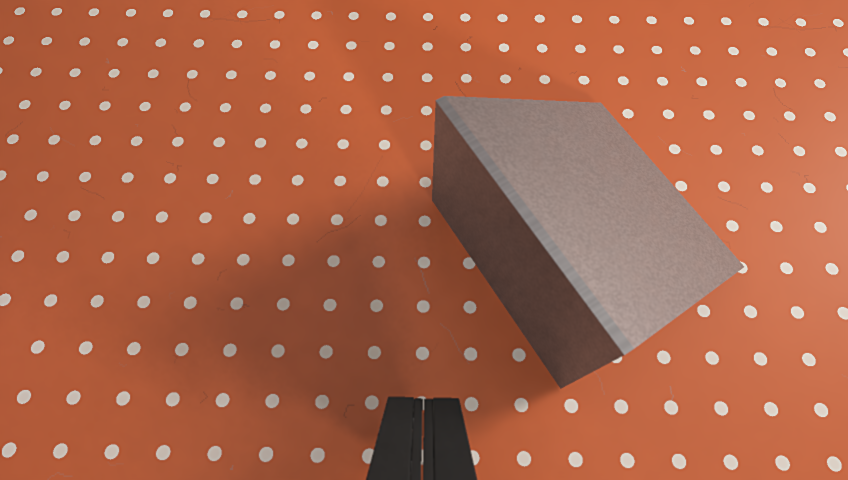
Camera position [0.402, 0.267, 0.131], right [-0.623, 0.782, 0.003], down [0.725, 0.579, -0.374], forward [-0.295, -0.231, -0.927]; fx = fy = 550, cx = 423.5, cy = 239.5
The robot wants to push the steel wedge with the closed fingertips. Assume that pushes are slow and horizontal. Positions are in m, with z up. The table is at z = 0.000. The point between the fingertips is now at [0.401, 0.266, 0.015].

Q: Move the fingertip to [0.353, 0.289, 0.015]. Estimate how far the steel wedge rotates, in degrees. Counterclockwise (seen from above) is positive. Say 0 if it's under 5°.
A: 37

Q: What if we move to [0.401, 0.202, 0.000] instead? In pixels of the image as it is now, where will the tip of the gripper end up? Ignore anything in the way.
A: [220, 278]

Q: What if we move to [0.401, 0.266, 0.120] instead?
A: [425, 321]

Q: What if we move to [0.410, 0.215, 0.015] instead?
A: [211, 326]
